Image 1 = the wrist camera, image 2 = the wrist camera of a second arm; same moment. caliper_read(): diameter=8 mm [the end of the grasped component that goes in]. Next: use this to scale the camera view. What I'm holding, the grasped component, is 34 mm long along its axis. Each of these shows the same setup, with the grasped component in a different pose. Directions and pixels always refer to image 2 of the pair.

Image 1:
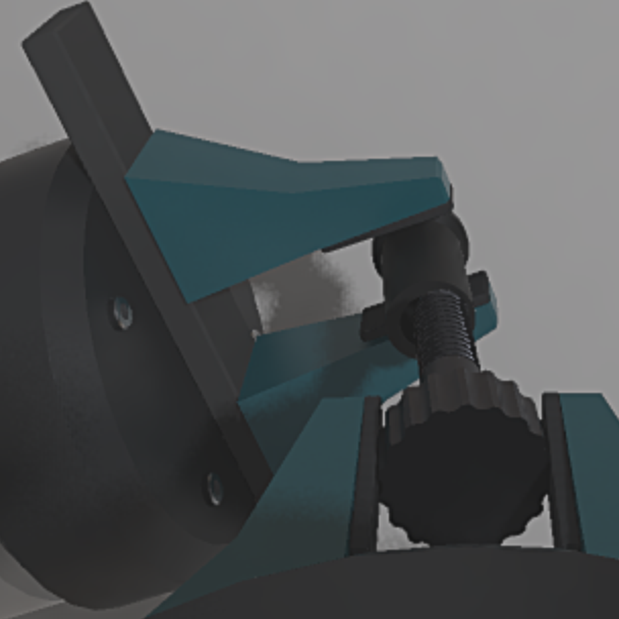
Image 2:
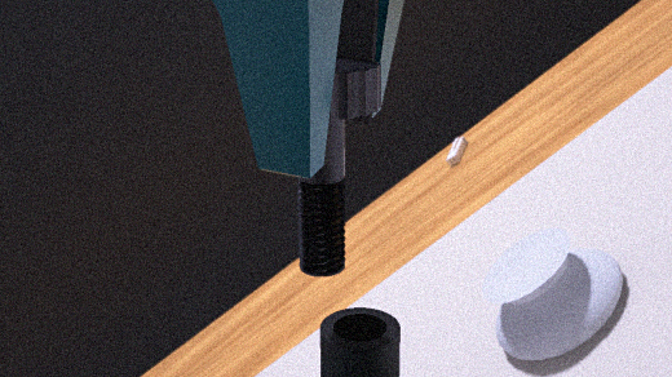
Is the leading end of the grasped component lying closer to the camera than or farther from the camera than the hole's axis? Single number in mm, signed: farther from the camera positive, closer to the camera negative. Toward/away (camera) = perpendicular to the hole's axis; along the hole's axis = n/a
3.2
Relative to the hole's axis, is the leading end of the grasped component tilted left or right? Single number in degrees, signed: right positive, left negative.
0
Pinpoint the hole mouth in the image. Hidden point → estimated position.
[360, 327]
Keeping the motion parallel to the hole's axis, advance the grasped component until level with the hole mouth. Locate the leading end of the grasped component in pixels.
[323, 318]

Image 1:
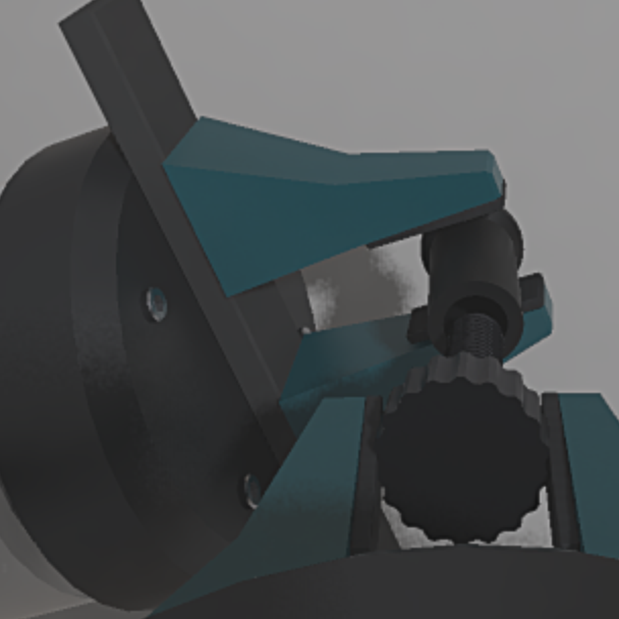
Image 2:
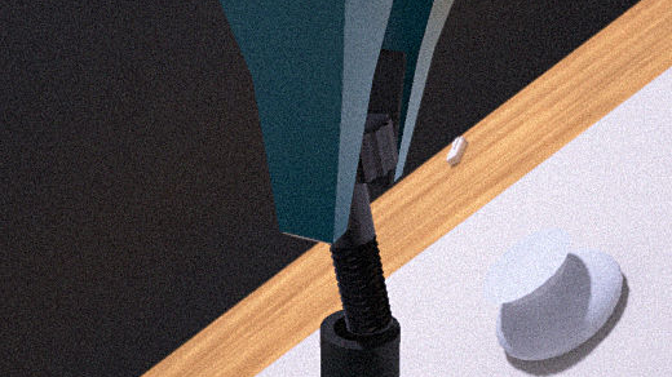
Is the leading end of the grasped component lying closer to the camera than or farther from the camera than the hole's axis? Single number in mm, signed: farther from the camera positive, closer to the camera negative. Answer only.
-0.6
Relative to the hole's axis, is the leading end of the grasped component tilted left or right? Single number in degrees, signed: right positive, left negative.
11
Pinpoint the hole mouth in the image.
[360, 327]
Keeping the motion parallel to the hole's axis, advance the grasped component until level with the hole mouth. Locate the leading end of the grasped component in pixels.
[370, 329]
